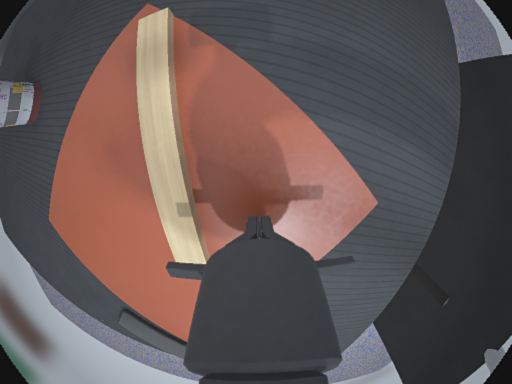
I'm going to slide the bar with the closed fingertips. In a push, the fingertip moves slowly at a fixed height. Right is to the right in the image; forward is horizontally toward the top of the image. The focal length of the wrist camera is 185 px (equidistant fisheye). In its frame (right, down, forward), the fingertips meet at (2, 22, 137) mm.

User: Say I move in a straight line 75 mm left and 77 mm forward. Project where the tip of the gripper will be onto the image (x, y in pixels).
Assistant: (157, 121)

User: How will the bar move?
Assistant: It slides along with almost no turn.
